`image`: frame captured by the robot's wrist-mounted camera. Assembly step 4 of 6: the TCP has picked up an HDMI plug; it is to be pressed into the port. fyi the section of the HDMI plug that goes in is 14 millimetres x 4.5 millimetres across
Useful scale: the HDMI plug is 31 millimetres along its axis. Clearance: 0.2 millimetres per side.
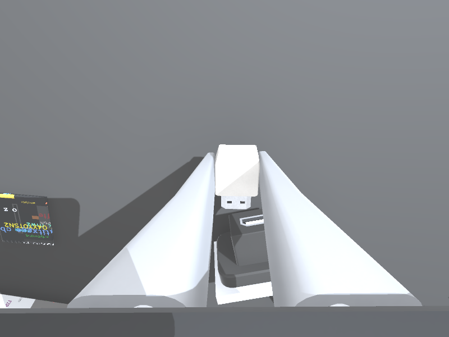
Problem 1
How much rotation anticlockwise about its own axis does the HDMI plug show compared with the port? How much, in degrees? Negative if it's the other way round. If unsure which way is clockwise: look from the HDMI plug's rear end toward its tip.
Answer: -5

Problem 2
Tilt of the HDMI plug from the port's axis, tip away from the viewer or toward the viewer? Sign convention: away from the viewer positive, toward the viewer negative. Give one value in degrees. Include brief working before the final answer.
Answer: If it were straight, the HDMI plug would be seen about 54° from end-on
It's seen about 52° from end-on
Its rear end leans 54 - 52 = 2° toward the viewer, so its tip points away from the viewer
Final answer: 2

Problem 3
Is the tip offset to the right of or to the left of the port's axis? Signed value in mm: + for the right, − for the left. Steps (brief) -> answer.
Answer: Tip at (235, 206), port at (256, 220)
Gap along the axis ≈ 10.7 mm
Pushed straight in, it lands at (239, 223)
Its miss has a component of 17.9 px to the left
Scale that way ≈ 2.01 px/mm
Offset = 17.9 / 2.01 = 8.9 mm
Final answer: -8.9

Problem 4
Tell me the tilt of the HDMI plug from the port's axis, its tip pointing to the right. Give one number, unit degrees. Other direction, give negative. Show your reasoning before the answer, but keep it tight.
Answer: Tip at (235, 206)
30 mm back along its center line: (237, 151)
If it were straight, that would be at (225, 150)
The difference has a component of 12.4 px to the right
At about 2.32 px/mm, that's 12.4 / 2.32 = 5.3 mm
Its rear end leans asin(5.3 / 30) = 10° that way, so its tip points to the left
Final answer: -10
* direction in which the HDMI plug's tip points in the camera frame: [-0.01, 0.86, 0.52]
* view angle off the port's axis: 51°
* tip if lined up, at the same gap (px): (253, 202)
